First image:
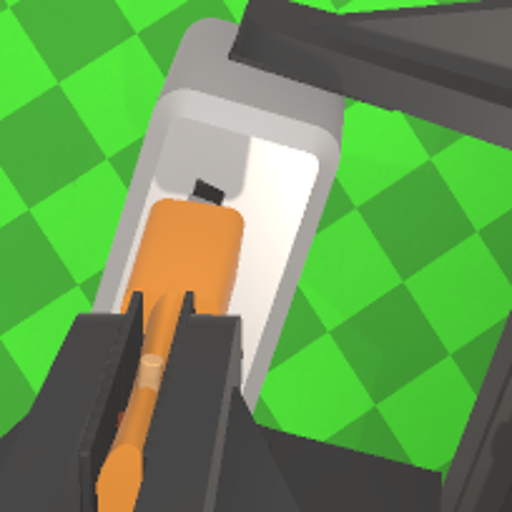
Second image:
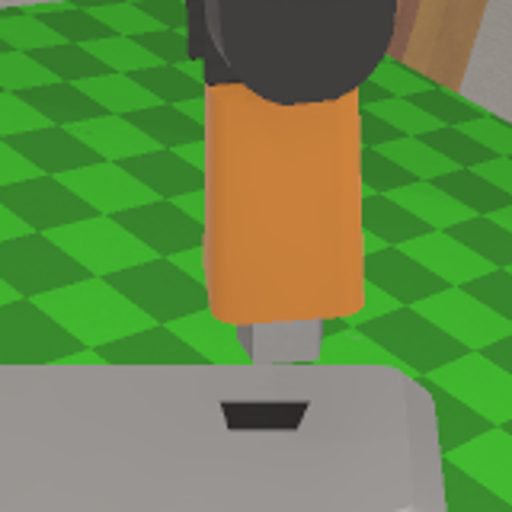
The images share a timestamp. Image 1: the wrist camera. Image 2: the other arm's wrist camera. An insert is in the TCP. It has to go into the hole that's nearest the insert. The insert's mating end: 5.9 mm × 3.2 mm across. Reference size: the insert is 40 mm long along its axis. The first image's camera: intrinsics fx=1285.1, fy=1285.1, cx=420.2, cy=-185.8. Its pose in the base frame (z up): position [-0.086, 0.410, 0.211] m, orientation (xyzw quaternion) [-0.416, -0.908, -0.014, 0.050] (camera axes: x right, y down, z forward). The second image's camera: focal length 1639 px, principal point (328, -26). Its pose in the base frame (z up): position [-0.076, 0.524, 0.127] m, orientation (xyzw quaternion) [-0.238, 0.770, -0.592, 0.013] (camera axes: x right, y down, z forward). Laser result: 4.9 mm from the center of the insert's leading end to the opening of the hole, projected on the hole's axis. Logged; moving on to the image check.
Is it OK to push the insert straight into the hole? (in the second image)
Not yet. Roll the insert 8° clockwise, as seen from its rear end. Move the insert 1 mm left. Then push it straight in.

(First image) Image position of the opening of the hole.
(204, 206)

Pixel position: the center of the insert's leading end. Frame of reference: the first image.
(200, 219)

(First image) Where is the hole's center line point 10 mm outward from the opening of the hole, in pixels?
(190, 257)

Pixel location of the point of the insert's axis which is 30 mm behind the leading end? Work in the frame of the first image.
(146, 410)

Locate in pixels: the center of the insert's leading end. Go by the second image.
(283, 351)

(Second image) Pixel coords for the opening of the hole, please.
(263, 415)

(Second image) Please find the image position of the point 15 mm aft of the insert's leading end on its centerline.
(280, 146)

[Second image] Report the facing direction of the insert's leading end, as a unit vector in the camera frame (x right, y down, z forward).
[0.00, 0.95, 0.30]

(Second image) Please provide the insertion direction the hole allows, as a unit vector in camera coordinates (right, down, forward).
[0.00, 0.95, 0.31]

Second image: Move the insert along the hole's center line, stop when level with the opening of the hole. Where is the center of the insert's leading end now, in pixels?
(283, 414)

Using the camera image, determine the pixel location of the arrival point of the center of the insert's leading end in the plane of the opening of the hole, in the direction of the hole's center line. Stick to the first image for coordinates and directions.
(207, 195)
